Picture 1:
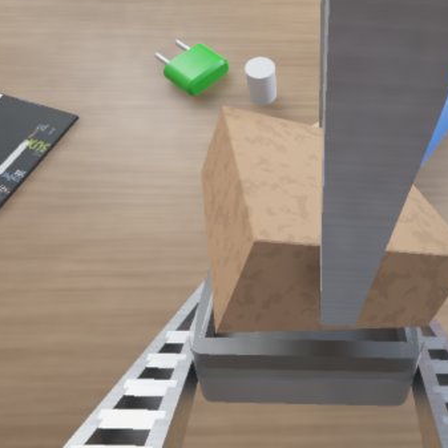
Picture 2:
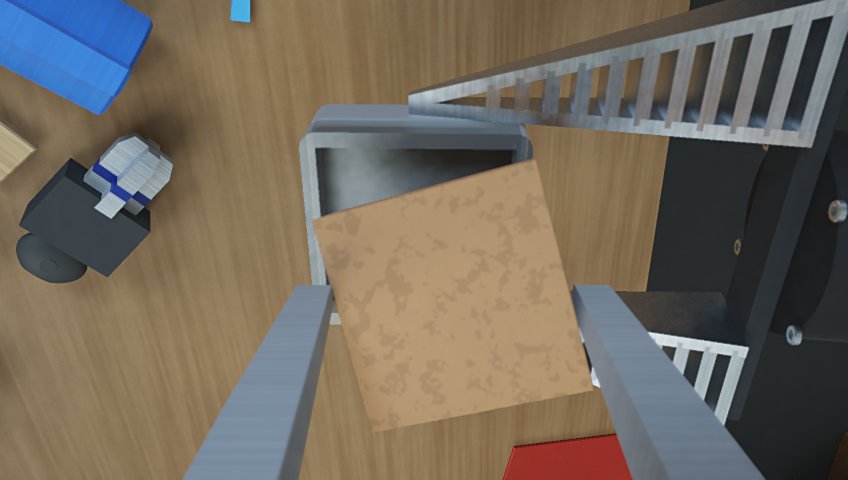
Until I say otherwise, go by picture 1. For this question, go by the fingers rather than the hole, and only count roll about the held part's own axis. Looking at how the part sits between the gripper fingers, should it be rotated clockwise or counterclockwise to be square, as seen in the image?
Clockwise
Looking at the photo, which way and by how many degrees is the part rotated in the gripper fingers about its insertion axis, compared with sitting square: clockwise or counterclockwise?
counterclockwise, 15.4°
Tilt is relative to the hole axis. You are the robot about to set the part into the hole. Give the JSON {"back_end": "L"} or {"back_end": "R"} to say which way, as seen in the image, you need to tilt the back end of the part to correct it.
{"back_end": "L"}
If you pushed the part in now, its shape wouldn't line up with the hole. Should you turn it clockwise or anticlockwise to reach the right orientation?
Turn it clockwise.
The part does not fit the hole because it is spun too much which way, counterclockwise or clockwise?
counterclockwise
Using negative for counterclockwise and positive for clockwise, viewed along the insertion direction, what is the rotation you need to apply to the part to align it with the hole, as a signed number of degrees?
+17.5°
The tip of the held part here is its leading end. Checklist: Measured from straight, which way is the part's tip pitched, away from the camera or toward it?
The tip is pitched 8.2° toward the camera.
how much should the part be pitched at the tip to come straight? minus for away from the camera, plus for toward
-8.2°
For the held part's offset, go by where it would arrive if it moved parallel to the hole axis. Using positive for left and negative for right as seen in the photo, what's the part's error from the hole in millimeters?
+1.7 mm
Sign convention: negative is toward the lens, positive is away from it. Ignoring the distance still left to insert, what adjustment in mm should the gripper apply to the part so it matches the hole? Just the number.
11.2
